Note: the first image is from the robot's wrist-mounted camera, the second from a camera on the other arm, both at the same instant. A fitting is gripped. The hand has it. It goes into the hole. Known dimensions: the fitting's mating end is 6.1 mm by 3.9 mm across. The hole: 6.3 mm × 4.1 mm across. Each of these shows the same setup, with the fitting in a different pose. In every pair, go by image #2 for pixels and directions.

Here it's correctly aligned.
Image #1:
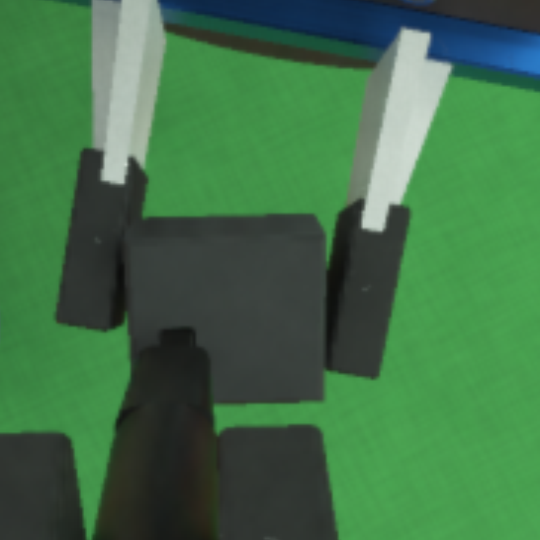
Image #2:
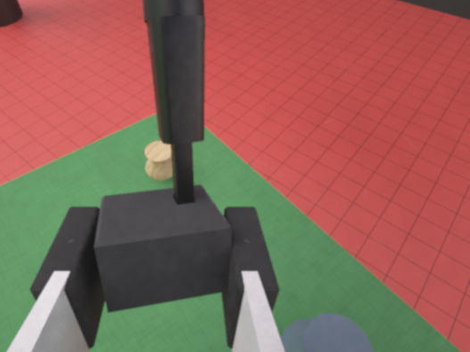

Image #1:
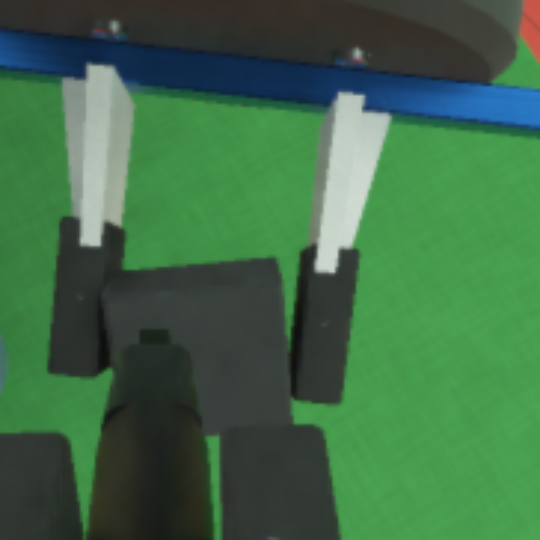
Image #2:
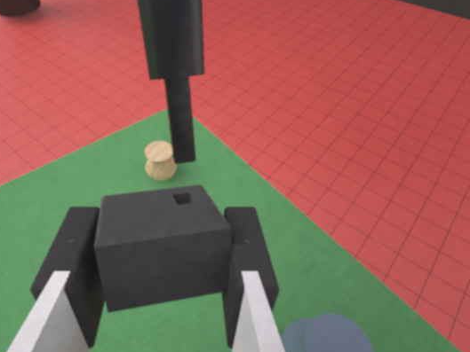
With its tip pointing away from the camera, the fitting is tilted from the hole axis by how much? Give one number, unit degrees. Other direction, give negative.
0.3
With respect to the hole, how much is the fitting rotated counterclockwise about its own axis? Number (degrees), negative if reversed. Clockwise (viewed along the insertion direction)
-5.5
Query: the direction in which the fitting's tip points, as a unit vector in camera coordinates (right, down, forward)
[0.09, 0.90, 0.42]
